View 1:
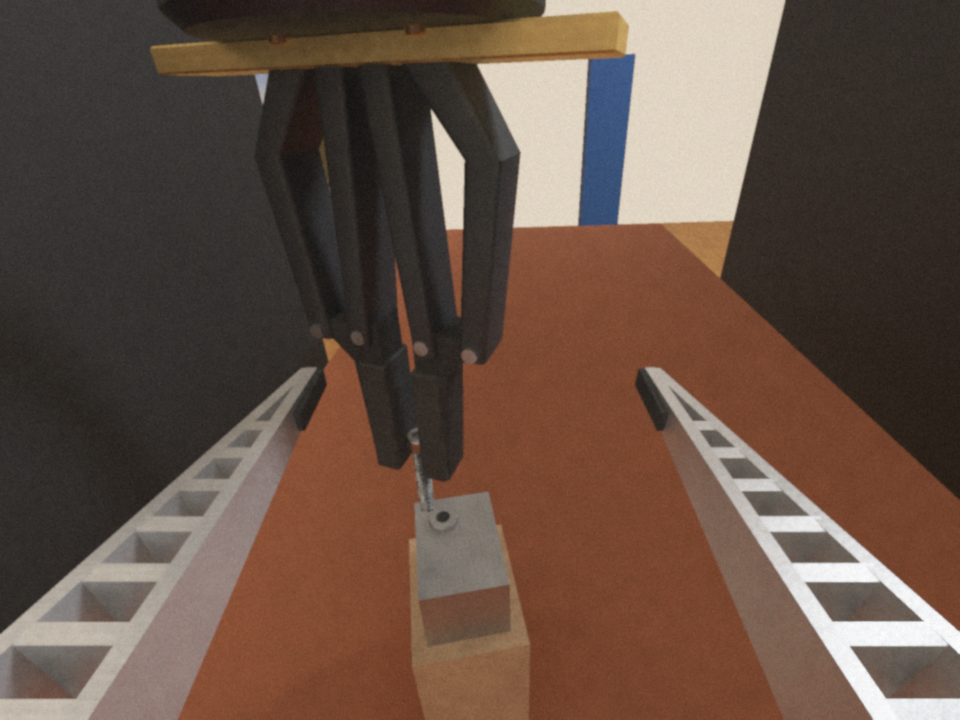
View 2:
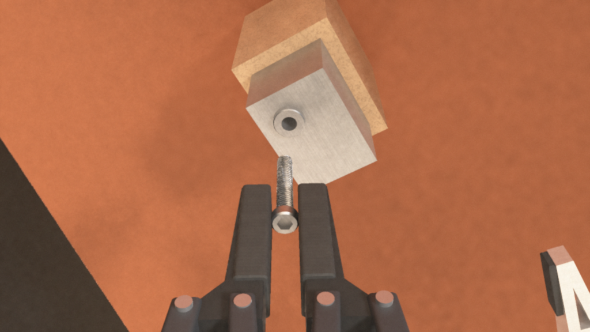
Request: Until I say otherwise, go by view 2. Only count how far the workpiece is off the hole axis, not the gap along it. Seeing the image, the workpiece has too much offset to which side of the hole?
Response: The left

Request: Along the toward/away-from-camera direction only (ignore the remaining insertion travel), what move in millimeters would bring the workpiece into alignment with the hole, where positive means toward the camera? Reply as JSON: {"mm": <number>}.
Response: {"mm": 9}

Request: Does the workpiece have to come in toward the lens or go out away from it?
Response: in

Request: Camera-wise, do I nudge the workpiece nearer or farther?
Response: nearer

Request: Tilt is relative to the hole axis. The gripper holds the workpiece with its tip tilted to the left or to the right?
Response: The tip is tilted to the left.

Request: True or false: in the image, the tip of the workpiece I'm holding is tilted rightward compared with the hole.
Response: False

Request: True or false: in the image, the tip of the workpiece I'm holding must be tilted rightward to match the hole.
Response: True
